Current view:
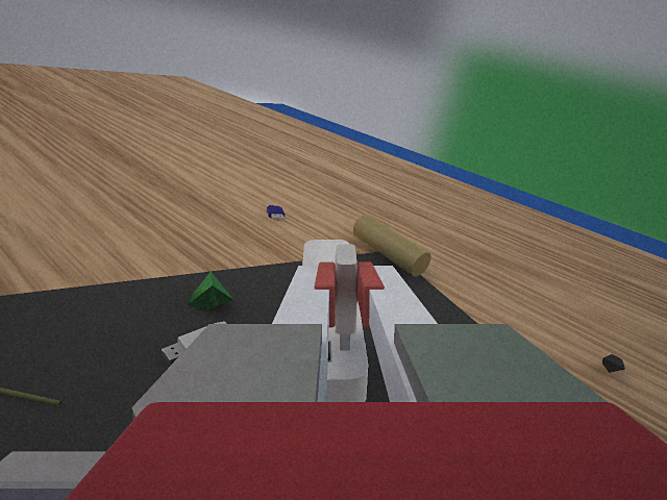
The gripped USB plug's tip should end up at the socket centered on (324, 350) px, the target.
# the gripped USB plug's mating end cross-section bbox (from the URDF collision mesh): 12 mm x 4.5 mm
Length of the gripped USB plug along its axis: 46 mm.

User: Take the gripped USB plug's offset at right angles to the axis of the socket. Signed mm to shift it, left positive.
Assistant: 9 mm

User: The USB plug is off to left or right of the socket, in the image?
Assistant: Right

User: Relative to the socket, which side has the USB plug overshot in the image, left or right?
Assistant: Right

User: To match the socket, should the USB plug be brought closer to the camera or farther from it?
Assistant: Closer

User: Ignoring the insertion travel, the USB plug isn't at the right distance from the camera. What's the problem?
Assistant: It's too far from the camera.

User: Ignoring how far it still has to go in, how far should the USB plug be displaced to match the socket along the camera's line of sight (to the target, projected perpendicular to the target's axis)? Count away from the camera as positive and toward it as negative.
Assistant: -6 mm
